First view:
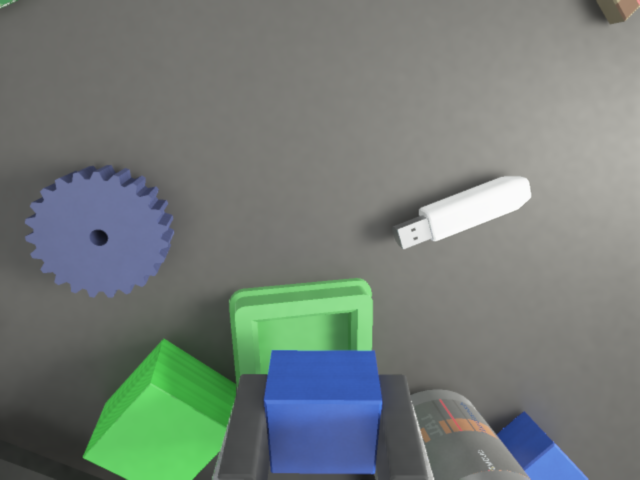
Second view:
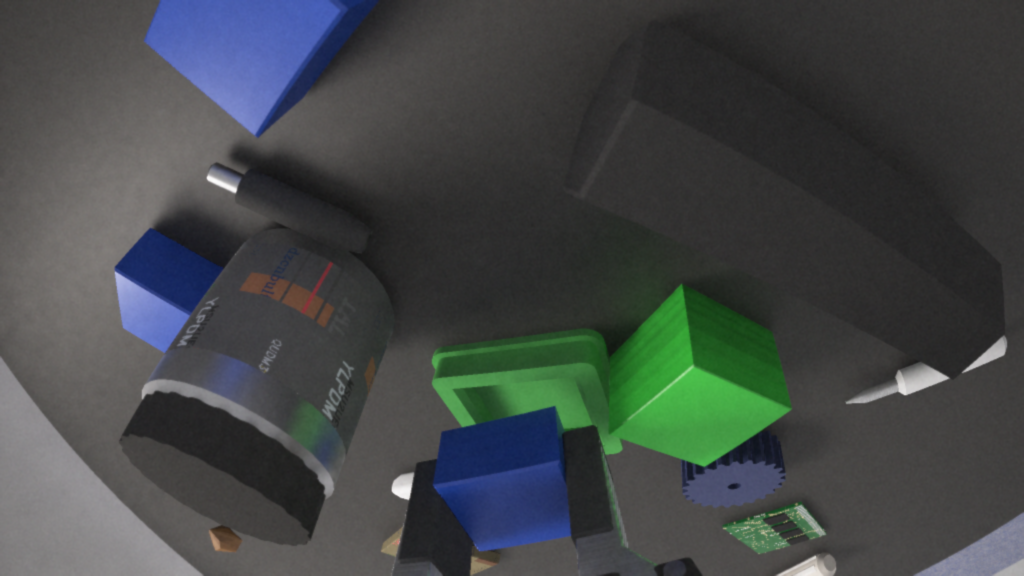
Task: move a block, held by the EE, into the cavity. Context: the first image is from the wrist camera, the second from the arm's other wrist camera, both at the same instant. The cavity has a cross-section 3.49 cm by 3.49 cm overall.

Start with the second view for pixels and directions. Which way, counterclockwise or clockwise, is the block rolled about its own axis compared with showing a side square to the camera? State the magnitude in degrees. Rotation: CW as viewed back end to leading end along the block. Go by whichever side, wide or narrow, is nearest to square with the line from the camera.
18 degrees counterclockwise
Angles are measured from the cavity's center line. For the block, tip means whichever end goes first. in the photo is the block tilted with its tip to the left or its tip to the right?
left
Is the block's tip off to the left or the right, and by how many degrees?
The left, 6°
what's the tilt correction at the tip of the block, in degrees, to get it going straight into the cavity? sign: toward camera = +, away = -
+14°
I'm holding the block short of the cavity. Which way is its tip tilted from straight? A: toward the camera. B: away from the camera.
B
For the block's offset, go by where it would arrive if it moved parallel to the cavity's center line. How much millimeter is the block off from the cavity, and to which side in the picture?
3.5 mm to the left
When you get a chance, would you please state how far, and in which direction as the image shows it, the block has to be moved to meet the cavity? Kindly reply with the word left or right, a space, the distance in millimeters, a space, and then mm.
right 3.5 mm
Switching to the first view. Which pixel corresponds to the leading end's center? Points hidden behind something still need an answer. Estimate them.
(323, 385)
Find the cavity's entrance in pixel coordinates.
(307, 361)
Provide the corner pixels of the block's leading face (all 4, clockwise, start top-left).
(274, 350), (372, 350), (367, 416), (278, 416)
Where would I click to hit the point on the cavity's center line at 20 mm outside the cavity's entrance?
(317, 395)
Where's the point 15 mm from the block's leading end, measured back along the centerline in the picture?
(322, 422)
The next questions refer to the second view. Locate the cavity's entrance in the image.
(532, 420)
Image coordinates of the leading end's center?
(515, 455)
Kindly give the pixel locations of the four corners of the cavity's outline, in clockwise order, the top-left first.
(460, 392), (572, 381), (597, 443), (499, 450)
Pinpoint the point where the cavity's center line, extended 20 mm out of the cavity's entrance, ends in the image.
(524, 475)
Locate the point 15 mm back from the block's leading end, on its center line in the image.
(515, 494)
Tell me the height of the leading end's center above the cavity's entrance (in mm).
13.7
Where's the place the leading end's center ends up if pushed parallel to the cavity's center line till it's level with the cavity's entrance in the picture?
(521, 418)
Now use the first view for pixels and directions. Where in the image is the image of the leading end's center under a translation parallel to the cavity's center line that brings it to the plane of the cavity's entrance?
(316, 362)
